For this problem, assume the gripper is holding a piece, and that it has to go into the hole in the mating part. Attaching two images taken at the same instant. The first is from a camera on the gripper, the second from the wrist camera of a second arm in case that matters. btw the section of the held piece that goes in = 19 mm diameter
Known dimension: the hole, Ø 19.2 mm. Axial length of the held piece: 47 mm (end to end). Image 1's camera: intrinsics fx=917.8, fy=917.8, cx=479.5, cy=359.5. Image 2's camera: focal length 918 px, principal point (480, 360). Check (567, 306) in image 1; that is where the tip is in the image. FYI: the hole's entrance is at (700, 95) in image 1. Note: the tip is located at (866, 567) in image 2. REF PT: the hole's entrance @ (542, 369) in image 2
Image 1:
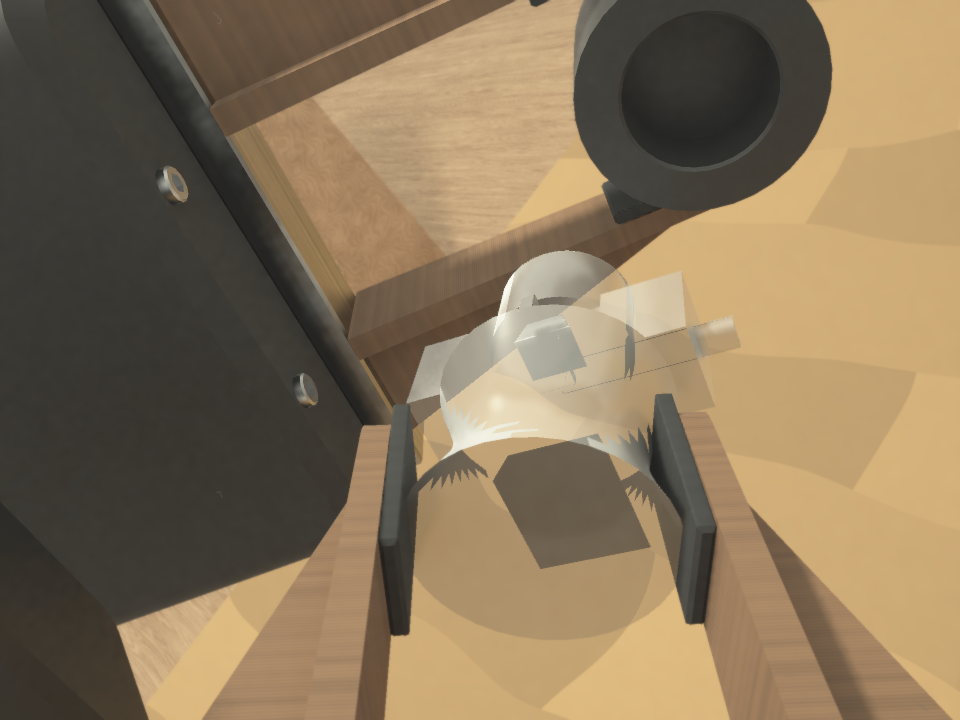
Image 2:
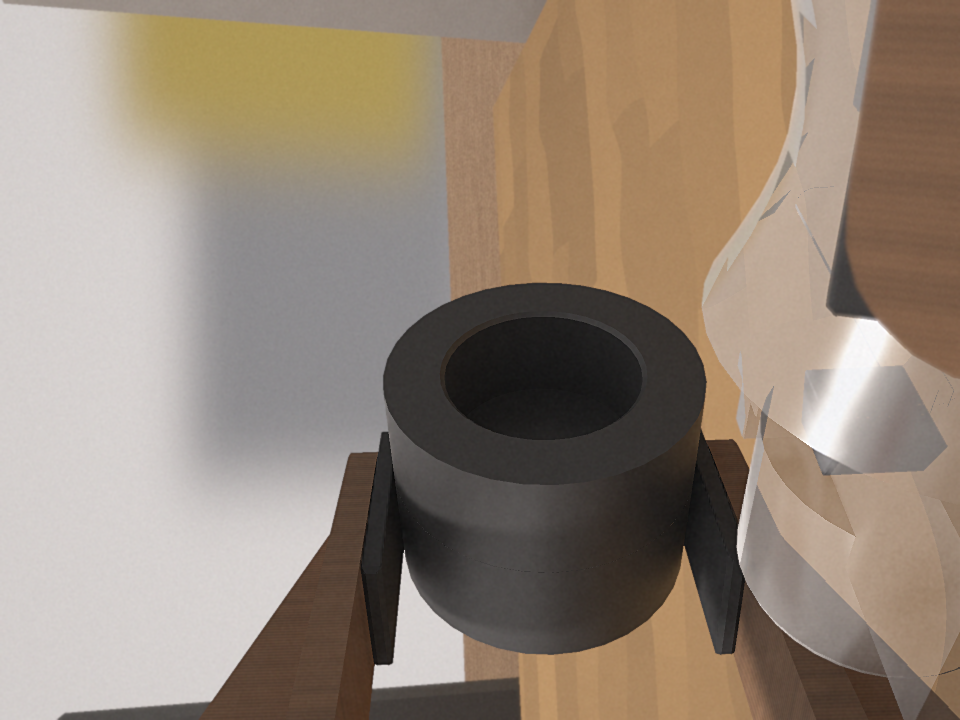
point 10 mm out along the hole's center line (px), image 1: (709, 123)
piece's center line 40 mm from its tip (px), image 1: (545, 499)
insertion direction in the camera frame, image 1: [0.09, -0.56, 0.82]
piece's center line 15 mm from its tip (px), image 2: (918, 423)
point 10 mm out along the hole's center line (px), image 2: (543, 283)
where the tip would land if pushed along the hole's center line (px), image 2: (864, 572)
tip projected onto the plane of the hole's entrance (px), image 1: (567, 304)

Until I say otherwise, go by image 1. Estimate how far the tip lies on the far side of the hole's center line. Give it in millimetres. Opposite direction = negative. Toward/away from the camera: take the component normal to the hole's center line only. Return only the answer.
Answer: 27.7

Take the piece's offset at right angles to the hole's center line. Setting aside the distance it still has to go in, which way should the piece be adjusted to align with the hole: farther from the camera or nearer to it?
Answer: Nearer

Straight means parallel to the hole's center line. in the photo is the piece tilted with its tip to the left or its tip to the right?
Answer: right

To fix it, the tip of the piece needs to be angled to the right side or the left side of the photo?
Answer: It needs to be angled to the left side.

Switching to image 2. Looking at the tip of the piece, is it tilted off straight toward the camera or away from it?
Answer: Away

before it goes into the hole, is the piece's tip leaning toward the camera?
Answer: no

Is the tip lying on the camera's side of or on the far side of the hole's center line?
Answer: camera's side
